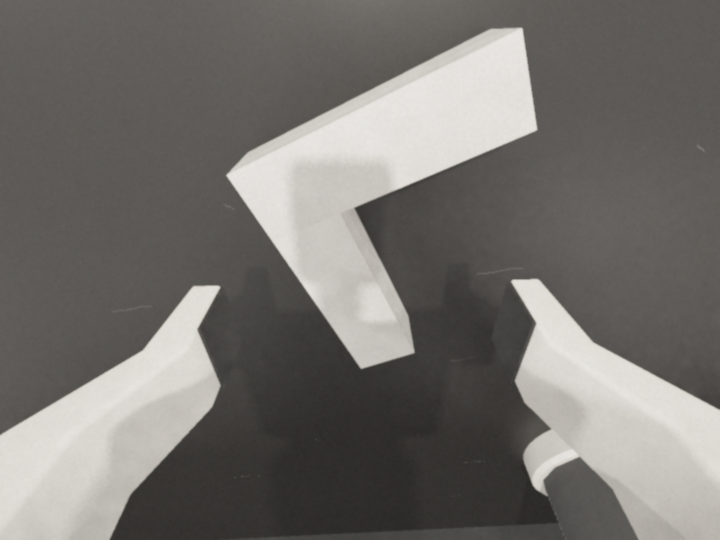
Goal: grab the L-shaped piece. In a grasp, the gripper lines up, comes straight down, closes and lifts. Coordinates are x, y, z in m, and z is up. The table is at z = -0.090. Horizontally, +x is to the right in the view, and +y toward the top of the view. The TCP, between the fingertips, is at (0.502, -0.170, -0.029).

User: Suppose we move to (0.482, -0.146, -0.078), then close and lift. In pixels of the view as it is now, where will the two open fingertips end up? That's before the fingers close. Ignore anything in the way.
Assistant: (205, 182) and (416, 176)

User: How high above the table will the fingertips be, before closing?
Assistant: 0.012 m

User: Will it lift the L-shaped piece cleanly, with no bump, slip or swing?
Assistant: No.
